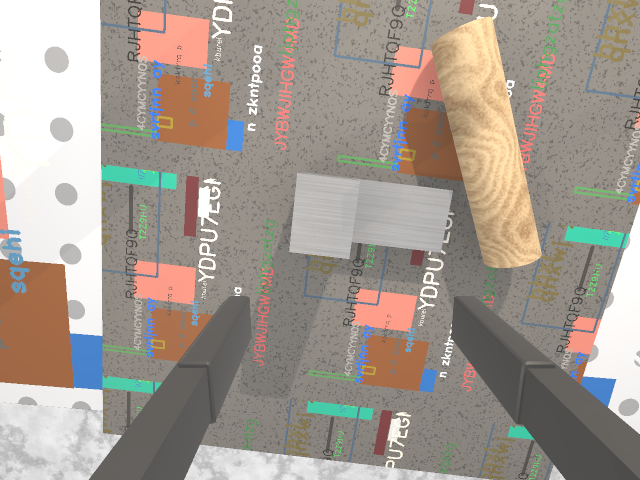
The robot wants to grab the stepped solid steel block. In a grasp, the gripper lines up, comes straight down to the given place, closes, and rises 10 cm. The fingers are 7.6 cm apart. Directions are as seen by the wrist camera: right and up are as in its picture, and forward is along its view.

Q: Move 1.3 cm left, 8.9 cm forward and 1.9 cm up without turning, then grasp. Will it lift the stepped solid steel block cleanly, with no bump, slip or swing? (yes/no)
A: no

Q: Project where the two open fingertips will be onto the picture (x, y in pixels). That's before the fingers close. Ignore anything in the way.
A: (258, 255) and (376, 255)

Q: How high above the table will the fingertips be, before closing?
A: 2.5 cm

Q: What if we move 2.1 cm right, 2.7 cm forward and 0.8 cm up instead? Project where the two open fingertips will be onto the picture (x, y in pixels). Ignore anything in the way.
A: (307, 285) and (473, 285)

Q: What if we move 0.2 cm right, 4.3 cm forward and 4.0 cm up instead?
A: (271, 219) and (421, 218)
